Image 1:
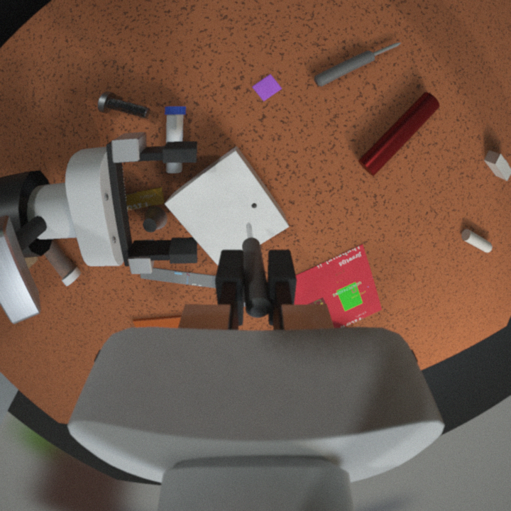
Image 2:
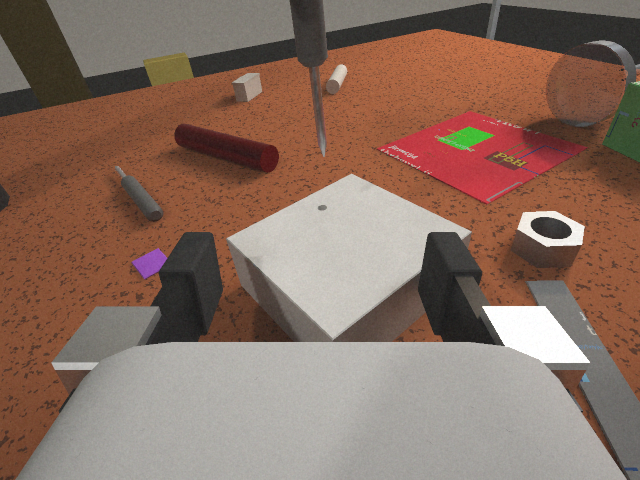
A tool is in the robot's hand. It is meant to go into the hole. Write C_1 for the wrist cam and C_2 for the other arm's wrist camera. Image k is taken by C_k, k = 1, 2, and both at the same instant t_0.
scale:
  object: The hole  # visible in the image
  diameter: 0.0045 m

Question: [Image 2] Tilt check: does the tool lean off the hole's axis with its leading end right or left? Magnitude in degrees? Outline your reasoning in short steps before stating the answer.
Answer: Leading end at (323, 156)
50 mm back along its center line: (307, 11)
If it were straight, that would be at (311, 11)
The difference has a component of 3.7 px left
At about 3.16 px/mm, that's 3.7 / 3.16 = 1.2 mm
Its tail end leans asin(1.2 / 50) = 1° that way, so its leading end points right
=> Right, 1°
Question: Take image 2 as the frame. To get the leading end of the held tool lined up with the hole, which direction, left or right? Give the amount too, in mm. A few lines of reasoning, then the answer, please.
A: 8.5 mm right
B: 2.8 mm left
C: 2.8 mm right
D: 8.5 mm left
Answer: Leading end at (323, 156), hole at (322, 207)
Gap along the axis ≈ 27.9 mm
Pushed straight in, it lands at (328, 212)
Its miss has a component of 6.1 px right
Scale that way ≈ 2.18 px/mm
Offset = 6.1 / 2.18 = 2.8 mm
=> B
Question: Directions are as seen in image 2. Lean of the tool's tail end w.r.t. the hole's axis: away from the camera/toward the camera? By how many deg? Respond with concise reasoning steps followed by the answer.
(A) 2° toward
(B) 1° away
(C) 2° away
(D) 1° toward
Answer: If it were straight, the tool would be seen about 63° from end-on
It's seen about 65° from end-on
Its tail end leans 65 - 63 = 2° away from the camera, so its leading end points toward the camera
=> C
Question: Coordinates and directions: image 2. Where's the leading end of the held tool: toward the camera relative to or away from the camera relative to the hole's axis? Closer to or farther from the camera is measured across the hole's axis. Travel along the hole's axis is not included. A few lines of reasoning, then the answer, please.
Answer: Image 2: leading end at (323, 156), hole at (322, 207)
Image 1: leading end at (248, 222), hole at (254, 205)
Let g be the gap along the axis, d the offset away from image 2's camera, and s the offset to the right in image 2
s ≈ 2.8 mm
In image 2 it looks 20.4 mm out along the axis: 0.82 g + 0.57 d - 0.01 s = 20.4
In image 1 it looks -4.9 mm across the axis (right is positive): 0.99 d - 0.13 s = -4.9
Solving: g = 28.1 mm, d = -4.6 mm
=> Toward
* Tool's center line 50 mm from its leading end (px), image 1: (252, 257)
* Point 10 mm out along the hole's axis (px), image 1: (254, 210)
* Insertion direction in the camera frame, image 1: [-0.03, -0.49, 0.87]
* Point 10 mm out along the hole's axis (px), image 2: (320, 189)
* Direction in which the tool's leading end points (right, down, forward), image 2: [0.11, 0.78, 0.61]
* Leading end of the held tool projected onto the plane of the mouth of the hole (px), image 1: (248, 208)
